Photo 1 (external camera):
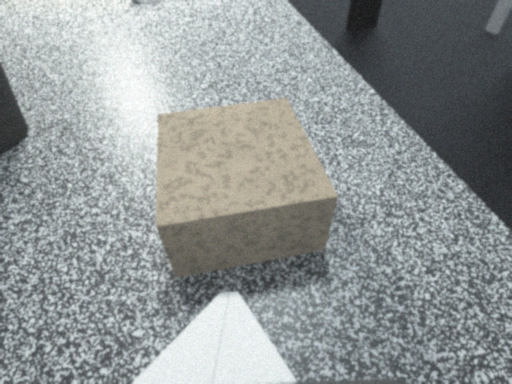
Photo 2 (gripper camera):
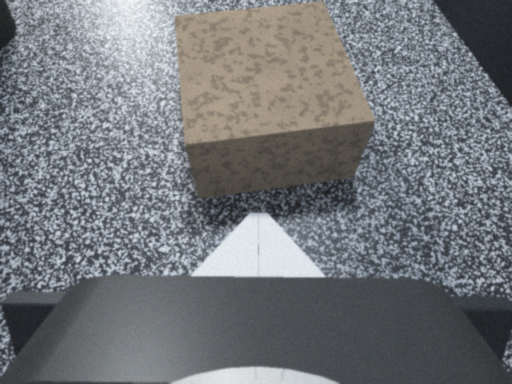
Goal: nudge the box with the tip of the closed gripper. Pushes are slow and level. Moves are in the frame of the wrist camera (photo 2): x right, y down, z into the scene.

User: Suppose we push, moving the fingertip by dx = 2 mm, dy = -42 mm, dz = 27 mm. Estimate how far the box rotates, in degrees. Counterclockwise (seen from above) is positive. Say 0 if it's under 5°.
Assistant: 0

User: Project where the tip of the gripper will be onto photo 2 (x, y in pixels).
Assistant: (263, 134)

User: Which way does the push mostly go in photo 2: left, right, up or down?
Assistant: up

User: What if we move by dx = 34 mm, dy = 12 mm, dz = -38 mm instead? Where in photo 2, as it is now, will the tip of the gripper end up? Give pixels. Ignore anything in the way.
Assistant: (360, 267)
